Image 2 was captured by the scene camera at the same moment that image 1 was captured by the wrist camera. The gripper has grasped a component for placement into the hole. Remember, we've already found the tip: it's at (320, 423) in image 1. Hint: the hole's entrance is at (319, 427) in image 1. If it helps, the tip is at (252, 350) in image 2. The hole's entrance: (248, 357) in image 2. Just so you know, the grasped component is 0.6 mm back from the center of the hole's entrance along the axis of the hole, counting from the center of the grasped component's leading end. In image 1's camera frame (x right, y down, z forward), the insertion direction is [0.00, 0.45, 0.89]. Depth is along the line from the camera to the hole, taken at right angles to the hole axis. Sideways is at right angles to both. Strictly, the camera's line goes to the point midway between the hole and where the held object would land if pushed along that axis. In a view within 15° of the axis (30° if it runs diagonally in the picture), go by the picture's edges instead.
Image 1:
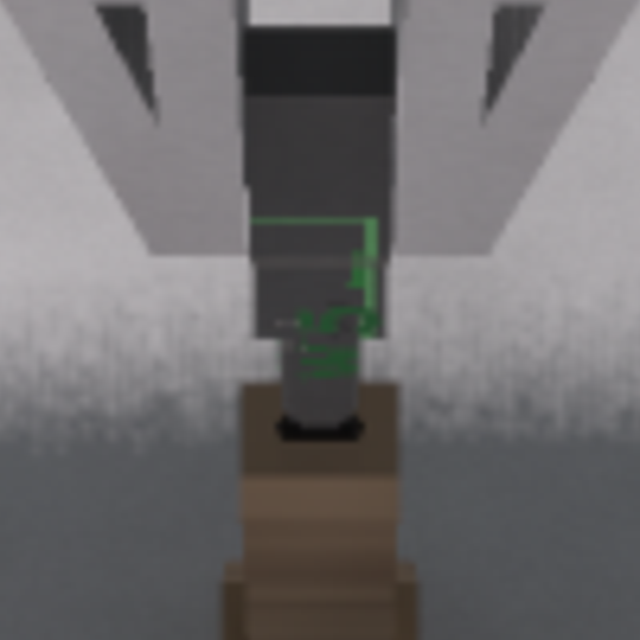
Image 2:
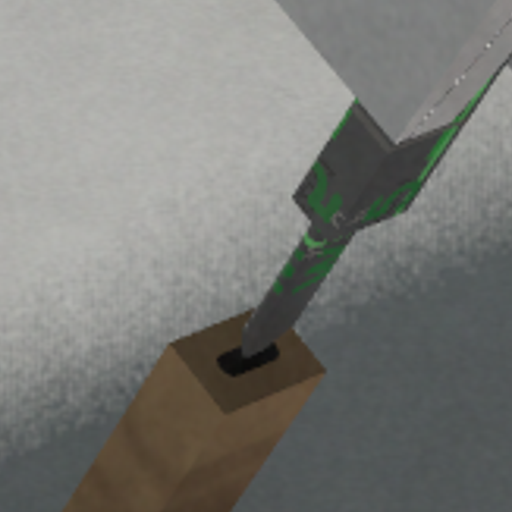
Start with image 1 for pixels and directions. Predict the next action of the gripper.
It's lined up and straight, so push it straight in.
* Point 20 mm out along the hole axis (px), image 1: (319, 259)
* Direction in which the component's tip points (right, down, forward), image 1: [0.00, 0.45, 0.89]
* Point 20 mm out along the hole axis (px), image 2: (386, 147)
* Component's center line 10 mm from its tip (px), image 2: (319, 249)
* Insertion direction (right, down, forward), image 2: [-0.34, 0.67, 0.66]
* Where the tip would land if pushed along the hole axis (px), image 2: (248, 357)
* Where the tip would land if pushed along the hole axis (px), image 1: (320, 427)
